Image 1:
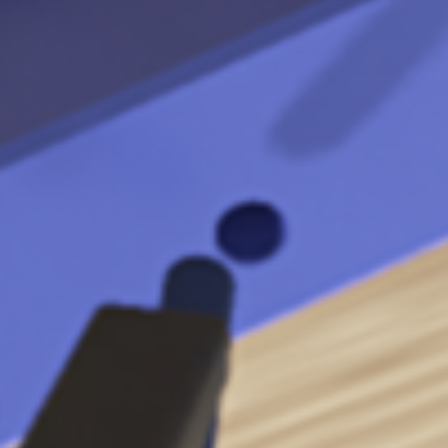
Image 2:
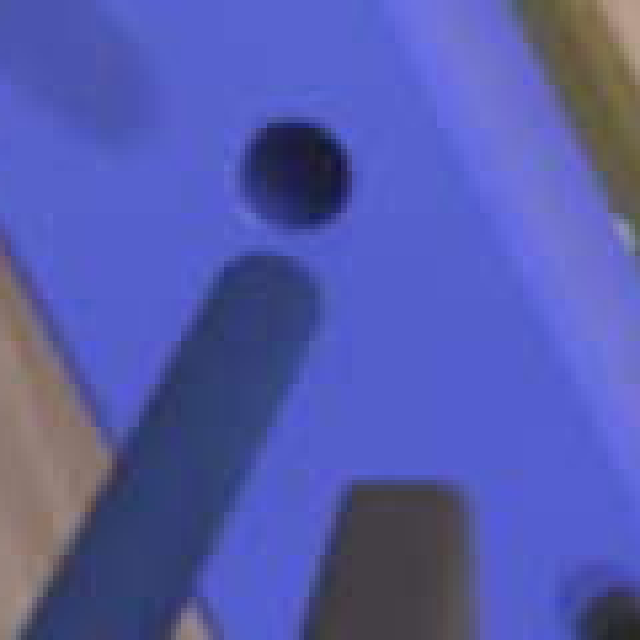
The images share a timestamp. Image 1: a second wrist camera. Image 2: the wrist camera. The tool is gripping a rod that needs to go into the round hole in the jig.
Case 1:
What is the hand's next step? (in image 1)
Swing the rod's tail end 12° to the right and 5° further from the camera, pivoting on its tip. Move the rod 5.7 mm to the right and 1.6 mm further from the camera. Then push it straight in.
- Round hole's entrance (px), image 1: (251, 233)
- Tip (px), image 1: (199, 285)
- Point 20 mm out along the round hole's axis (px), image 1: (291, 351)
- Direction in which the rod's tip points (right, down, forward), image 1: [-0.13, -0.54, 0.83]
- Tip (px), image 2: (267, 303)
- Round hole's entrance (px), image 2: (291, 176)
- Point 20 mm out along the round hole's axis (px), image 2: (224, 229)
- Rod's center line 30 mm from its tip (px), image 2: (143, 545)
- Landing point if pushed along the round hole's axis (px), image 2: (294, 277)
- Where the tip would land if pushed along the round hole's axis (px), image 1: (185, 236)
